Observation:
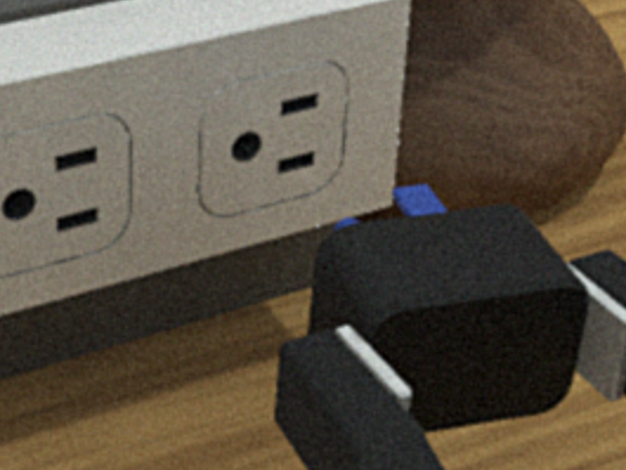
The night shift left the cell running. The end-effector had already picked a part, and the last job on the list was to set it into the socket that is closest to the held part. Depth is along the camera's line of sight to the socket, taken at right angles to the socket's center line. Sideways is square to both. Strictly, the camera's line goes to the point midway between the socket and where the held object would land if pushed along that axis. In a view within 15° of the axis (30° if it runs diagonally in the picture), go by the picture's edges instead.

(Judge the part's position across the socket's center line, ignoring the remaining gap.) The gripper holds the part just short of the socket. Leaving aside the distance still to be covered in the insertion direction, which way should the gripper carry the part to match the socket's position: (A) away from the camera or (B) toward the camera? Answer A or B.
B

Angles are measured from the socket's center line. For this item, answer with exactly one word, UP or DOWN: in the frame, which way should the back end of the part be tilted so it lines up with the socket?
UP

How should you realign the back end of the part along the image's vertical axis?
Tilt it up

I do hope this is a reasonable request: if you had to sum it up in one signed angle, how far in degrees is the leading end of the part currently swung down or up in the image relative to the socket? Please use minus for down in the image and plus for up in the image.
+9°

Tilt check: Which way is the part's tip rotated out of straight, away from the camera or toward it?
The tip is rotated 6° away from the camera.
